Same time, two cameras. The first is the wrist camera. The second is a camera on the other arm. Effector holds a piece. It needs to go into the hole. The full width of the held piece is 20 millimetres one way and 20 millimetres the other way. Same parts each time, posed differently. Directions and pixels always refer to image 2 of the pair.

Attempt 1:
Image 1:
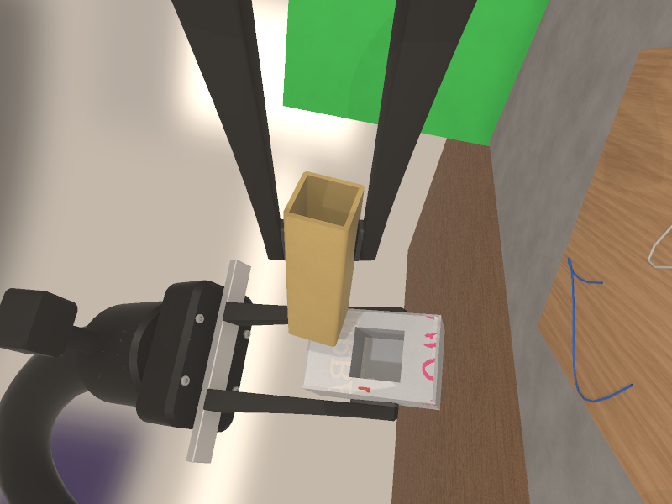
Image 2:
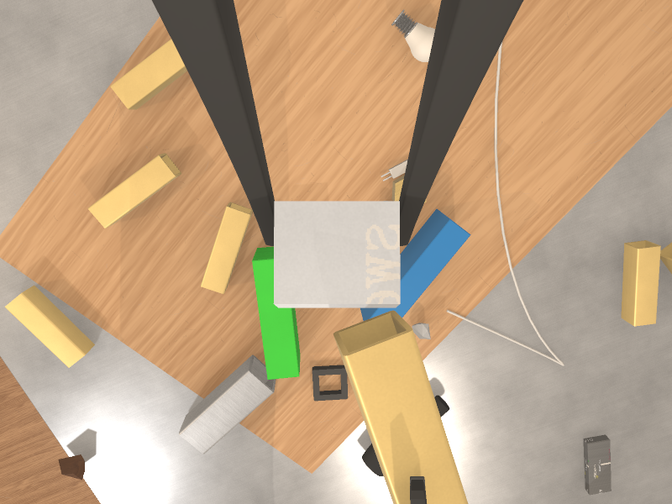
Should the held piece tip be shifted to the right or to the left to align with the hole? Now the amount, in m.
left, 0.0111 m

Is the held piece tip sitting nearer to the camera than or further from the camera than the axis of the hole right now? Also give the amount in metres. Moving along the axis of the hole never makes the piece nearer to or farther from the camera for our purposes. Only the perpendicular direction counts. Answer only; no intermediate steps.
nearer, 0.0238 m

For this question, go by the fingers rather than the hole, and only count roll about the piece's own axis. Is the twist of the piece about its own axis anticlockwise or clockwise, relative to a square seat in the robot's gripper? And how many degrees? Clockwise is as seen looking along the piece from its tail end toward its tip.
clockwise, 18°

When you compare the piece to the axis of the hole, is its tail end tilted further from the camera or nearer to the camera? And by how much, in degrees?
further, 16°

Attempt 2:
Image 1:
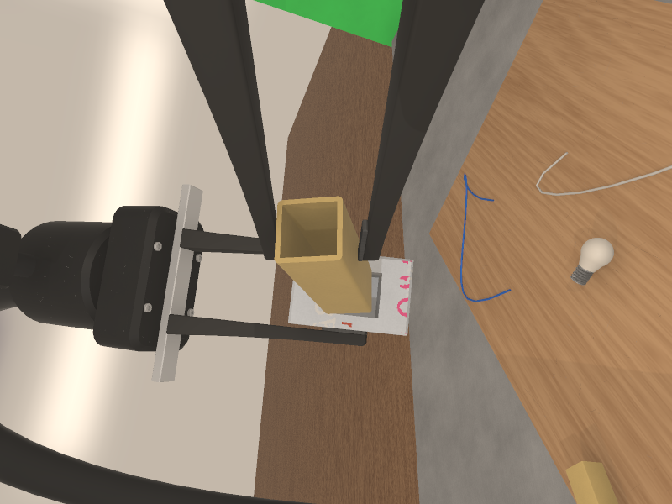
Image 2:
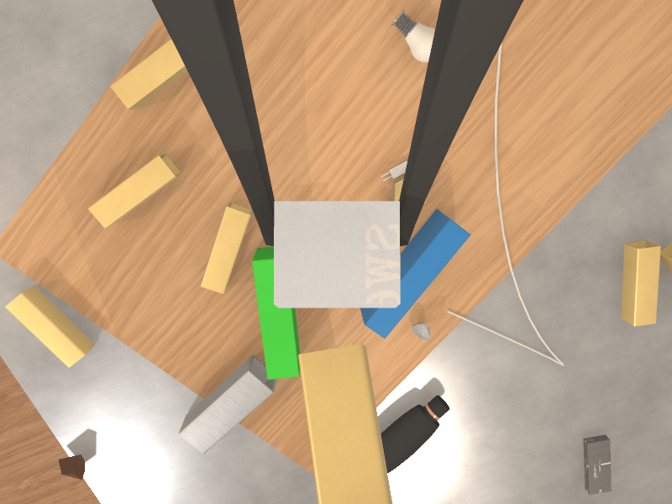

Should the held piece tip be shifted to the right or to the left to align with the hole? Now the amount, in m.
right, 0.0003 m

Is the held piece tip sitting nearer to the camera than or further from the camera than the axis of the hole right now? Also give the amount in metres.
nearer, 0.0047 m

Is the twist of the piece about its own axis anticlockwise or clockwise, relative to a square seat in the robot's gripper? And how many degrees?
clockwise, 1°

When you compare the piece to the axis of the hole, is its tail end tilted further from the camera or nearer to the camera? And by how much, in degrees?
nearer, 12°

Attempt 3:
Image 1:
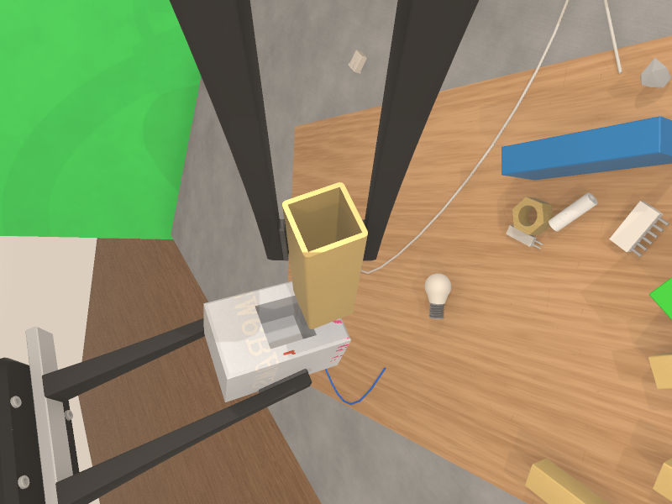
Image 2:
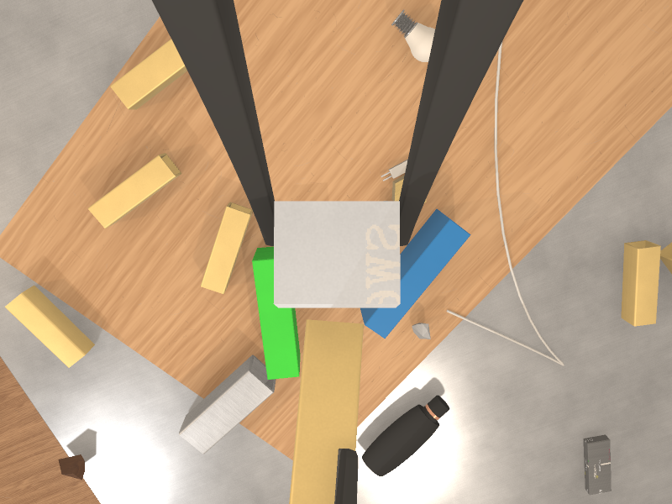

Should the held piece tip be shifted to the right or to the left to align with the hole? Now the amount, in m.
left, 0.0002 m

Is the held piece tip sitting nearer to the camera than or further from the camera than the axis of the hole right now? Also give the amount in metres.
further, 0.0156 m

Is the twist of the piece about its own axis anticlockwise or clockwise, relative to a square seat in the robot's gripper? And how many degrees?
anticlockwise, 22°

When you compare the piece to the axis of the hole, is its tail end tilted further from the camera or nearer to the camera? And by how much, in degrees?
nearer, 13°

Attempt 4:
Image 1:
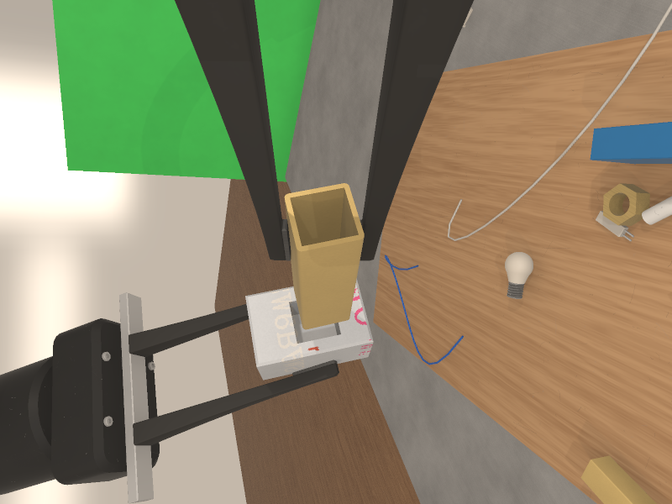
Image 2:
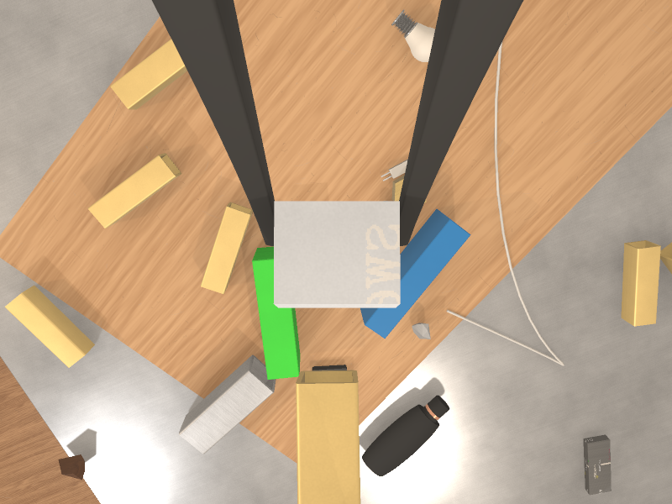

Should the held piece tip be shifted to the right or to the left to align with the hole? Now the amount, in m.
right, 0.0022 m

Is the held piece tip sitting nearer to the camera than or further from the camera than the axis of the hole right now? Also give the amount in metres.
further, 0.0027 m

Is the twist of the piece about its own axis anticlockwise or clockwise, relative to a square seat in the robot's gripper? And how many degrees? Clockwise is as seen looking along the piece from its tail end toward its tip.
anticlockwise, 13°

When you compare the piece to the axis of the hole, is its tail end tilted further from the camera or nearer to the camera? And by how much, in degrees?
further, 1°
